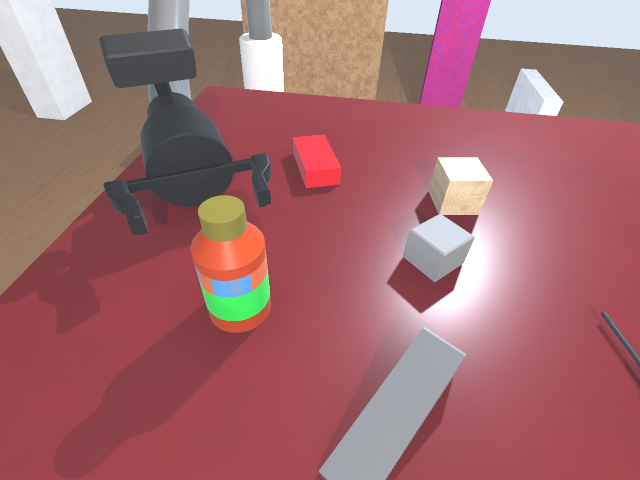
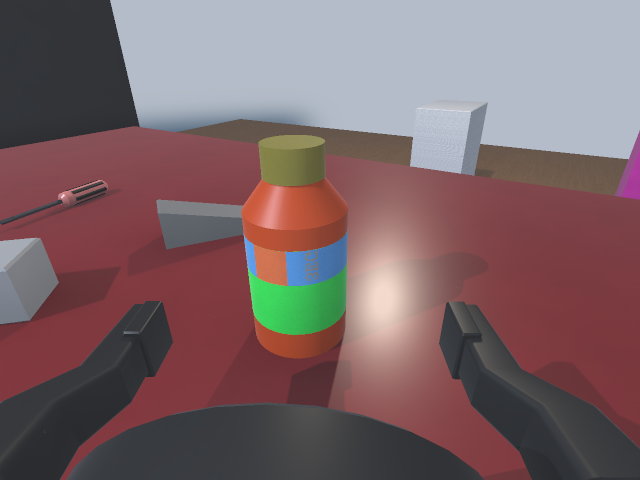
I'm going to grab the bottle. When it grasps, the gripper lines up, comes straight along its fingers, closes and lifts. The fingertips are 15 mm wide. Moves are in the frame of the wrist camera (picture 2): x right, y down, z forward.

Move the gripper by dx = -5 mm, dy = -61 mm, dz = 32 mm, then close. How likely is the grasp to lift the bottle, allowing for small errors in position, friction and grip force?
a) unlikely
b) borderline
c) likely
b
